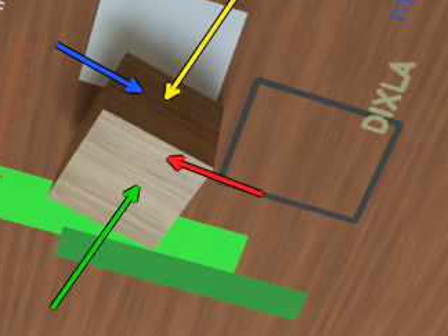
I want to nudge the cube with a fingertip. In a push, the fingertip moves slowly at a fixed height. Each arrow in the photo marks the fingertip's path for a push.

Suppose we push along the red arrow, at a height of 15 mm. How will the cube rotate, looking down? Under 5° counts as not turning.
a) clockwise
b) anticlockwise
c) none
c
